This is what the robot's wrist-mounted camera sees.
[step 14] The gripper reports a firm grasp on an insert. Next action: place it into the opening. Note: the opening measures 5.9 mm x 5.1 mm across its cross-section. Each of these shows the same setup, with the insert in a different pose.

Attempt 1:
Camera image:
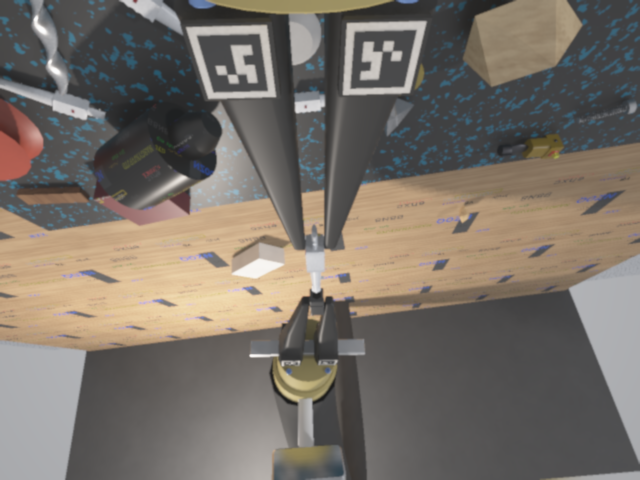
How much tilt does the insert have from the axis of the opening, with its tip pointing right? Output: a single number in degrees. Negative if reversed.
0

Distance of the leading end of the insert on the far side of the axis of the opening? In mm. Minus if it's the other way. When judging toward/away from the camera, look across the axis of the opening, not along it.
0.0
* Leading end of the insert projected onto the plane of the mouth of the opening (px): (316, 295)

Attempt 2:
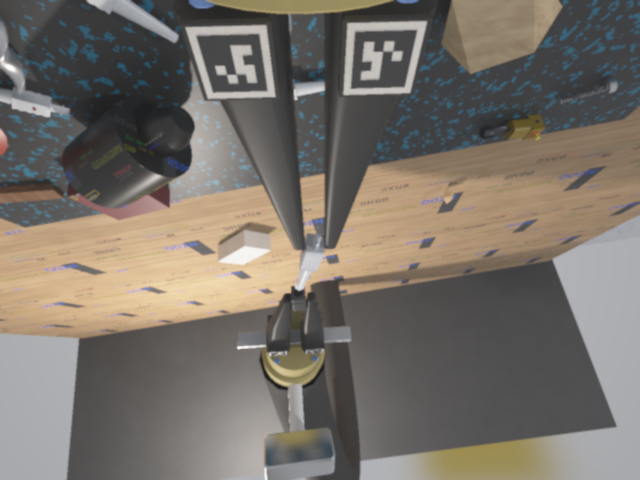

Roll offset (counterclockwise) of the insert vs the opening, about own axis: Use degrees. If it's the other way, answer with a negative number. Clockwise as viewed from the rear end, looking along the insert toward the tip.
-5

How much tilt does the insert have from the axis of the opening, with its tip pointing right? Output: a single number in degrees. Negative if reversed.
-12
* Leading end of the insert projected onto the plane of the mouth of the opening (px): (299, 292)

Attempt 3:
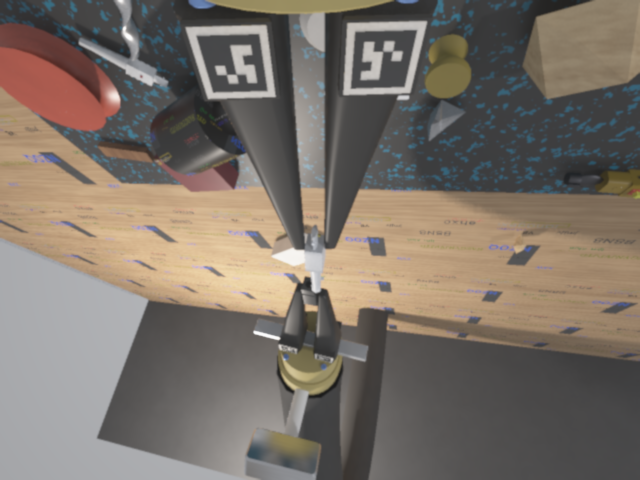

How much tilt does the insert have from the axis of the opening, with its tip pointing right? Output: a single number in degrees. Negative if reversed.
-3

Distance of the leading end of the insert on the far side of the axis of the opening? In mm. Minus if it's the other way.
-6.0
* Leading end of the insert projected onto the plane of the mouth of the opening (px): (316, 291)

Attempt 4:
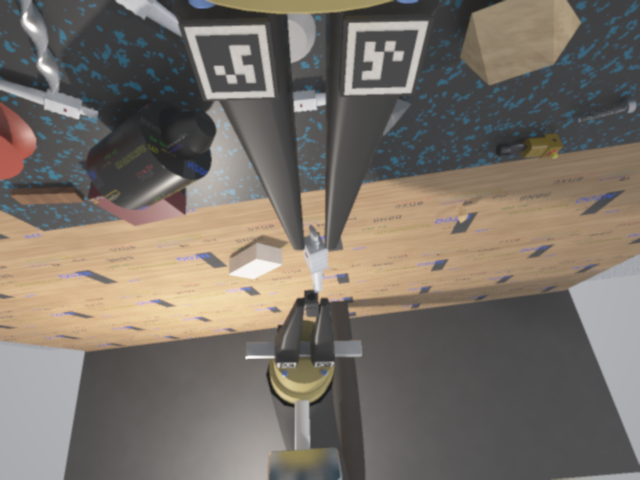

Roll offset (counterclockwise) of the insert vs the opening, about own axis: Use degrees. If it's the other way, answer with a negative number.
21

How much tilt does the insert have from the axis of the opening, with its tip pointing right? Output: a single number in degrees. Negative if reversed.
1

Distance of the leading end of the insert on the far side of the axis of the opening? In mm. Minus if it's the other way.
1.7
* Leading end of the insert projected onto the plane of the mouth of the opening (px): (318, 293)

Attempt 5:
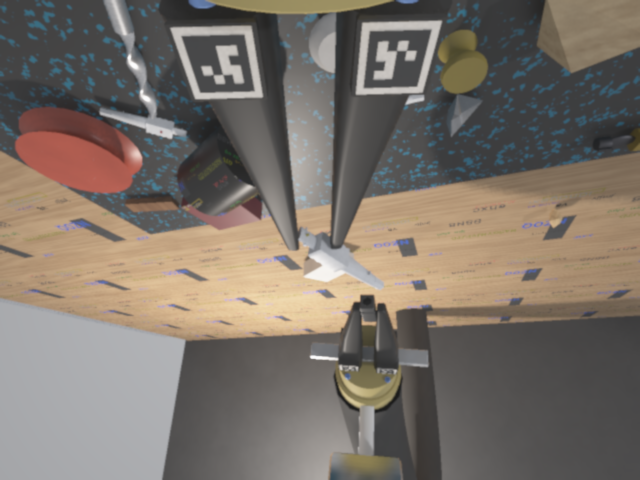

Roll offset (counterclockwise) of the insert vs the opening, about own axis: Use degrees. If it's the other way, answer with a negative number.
0

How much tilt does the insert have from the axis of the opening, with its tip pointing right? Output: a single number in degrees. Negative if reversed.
32

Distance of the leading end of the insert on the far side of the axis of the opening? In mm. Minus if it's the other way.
-2.0
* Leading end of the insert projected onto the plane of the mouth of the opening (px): (382, 302)

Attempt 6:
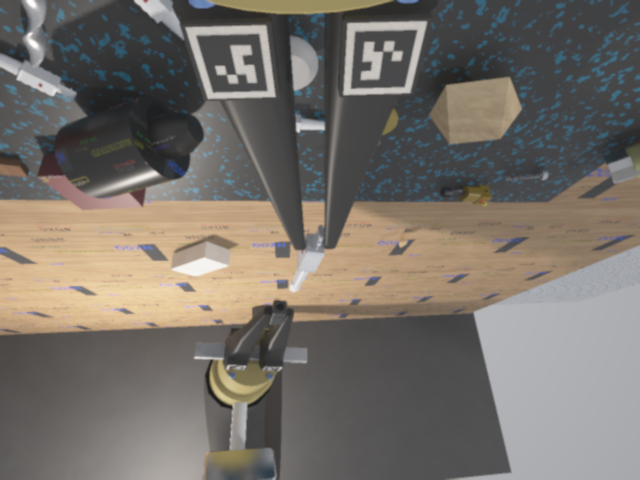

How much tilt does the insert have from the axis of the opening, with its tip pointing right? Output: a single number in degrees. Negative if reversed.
-2
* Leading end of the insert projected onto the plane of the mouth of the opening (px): (285, 307)

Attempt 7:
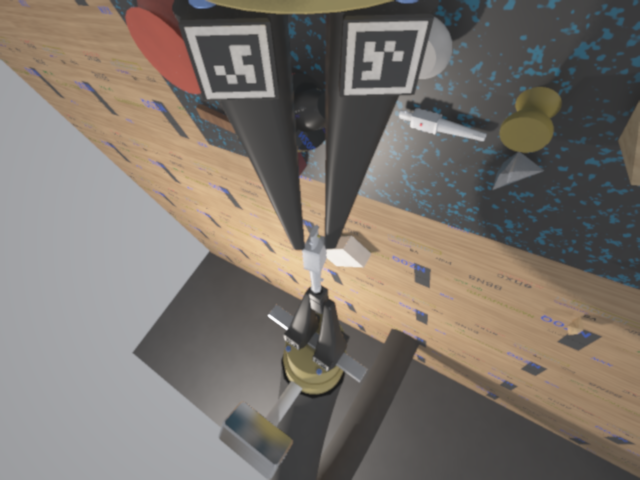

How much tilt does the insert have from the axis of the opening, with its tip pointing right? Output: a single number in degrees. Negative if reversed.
-2

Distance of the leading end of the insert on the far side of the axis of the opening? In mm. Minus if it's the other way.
-3.6
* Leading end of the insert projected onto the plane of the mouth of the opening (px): (317, 296)

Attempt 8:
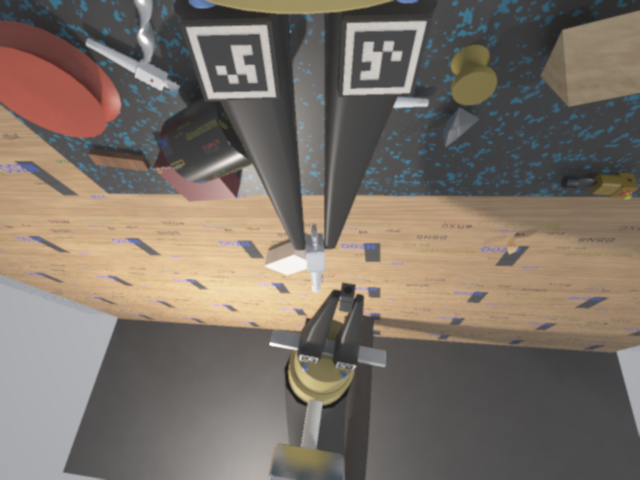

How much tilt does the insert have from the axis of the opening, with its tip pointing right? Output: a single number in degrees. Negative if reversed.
0

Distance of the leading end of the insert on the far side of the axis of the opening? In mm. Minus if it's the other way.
-2.8
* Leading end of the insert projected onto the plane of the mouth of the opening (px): (316, 291)
